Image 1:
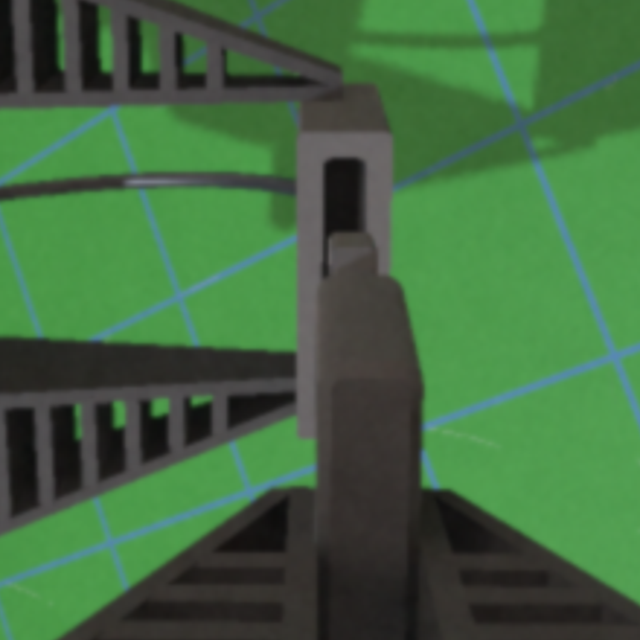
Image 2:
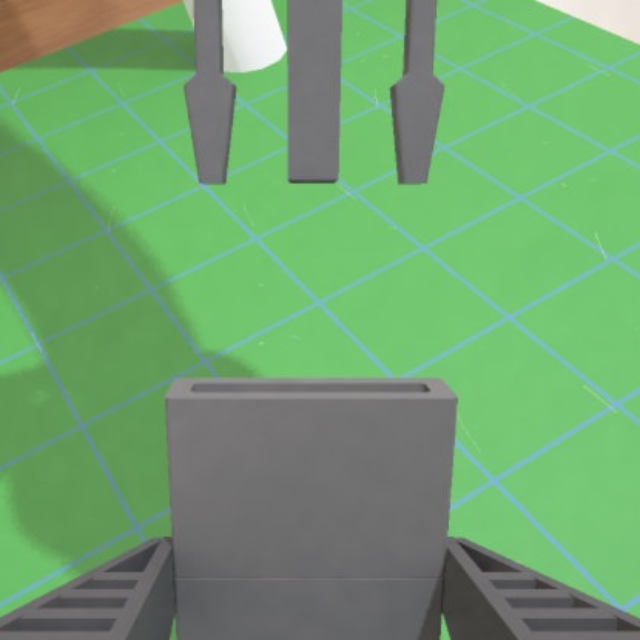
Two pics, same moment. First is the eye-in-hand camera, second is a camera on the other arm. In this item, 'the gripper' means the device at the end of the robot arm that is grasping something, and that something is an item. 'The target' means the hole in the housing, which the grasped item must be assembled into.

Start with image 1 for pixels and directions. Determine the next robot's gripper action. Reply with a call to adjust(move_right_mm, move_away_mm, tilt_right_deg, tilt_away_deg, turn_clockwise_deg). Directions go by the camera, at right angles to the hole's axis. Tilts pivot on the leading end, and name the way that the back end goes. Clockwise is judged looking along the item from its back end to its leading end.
adjust(0.0, 0.0, 0, 0, 0)
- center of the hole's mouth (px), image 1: (343, 291)
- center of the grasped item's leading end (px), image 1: (349, 369)
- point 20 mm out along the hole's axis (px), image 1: (347, 341)
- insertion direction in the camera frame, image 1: [0.01, -0.27, 0.96]
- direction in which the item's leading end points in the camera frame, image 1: [0.01, -0.27, 0.96]
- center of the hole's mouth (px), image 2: (309, 387)
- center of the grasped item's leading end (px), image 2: (312, 183)
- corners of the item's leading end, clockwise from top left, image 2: (198, 183), (427, 183), (421, 183), (202, 183)
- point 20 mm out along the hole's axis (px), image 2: (311, 250)
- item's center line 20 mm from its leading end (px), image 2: (314, 22)
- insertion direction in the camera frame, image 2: [0.00, 0.96, 0.29]
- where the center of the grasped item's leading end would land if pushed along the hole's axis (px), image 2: (309, 387)
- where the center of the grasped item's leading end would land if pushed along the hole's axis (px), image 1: (343, 291)
